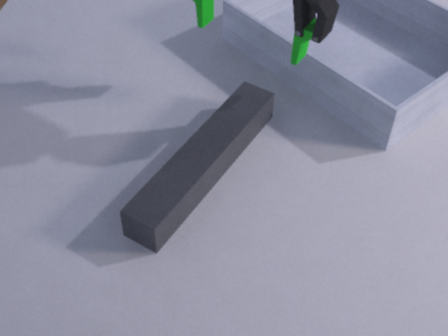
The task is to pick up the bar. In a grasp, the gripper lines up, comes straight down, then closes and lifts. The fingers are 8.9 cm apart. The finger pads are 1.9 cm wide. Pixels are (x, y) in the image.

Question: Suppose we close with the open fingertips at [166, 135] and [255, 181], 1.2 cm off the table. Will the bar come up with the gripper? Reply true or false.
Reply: true
